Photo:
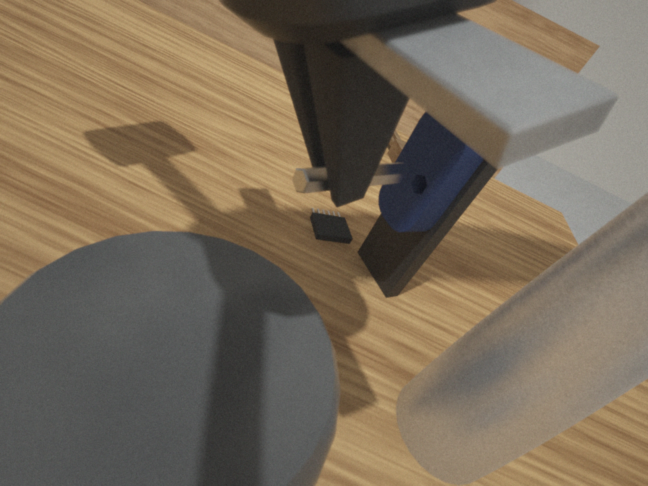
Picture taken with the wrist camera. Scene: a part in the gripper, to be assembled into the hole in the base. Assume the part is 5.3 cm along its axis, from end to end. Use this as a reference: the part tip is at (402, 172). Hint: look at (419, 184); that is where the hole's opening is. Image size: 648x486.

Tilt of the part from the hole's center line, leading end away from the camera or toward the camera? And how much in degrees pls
9° away
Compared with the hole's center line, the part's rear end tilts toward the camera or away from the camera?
toward
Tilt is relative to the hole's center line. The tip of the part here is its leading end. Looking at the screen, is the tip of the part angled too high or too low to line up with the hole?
Too high
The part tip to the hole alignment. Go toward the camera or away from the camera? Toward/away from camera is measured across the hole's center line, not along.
toward
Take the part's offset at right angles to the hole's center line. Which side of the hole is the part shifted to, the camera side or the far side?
The far side, 1.0 mm.
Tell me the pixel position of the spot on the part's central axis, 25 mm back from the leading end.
(360, 175)
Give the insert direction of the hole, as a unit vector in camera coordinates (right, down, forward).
[0.84, -0.04, 0.54]
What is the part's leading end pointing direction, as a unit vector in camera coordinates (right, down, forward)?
[0.75, -0.18, 0.64]
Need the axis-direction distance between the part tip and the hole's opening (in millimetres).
9.6
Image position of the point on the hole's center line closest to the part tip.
(402, 183)
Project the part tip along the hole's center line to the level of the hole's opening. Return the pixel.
(418, 173)
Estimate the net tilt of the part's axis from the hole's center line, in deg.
11
